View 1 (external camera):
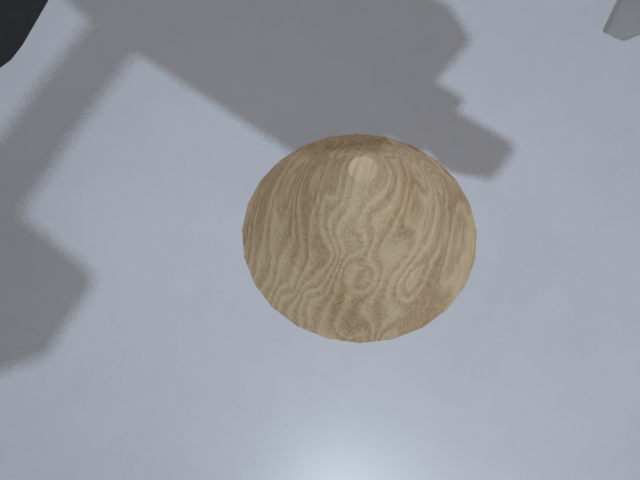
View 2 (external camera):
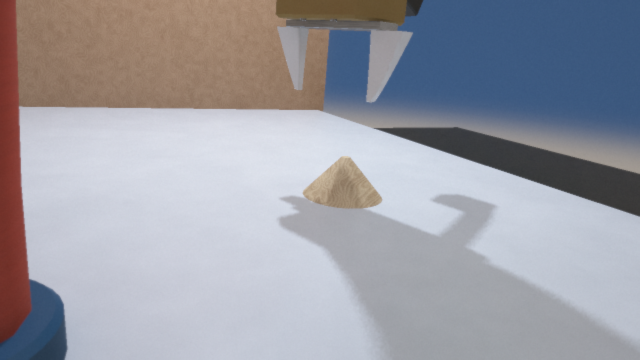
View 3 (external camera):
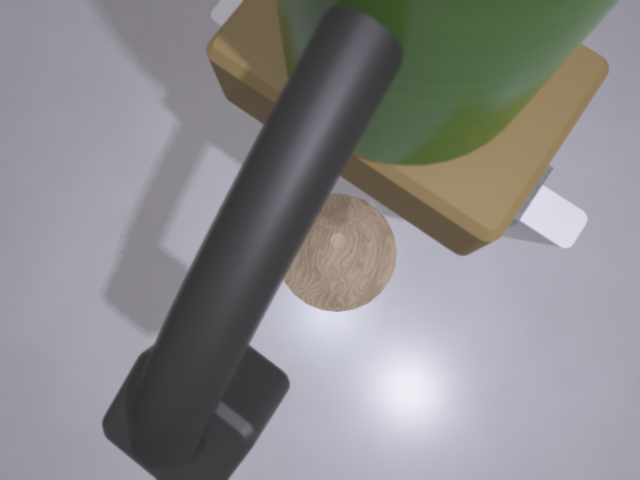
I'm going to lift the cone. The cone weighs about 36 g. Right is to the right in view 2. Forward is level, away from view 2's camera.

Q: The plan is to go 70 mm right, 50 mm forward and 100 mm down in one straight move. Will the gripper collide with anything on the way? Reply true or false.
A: true
